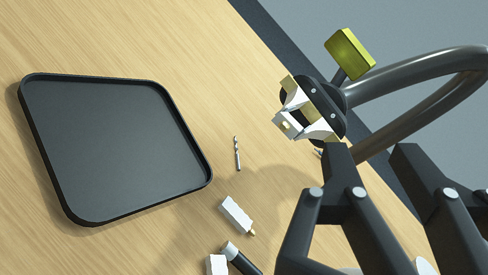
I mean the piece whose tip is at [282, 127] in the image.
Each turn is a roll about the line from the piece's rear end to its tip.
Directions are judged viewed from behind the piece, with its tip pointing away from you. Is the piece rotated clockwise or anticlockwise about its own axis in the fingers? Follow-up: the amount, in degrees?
7° clockwise

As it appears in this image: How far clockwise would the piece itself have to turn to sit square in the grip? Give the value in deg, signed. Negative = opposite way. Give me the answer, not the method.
7
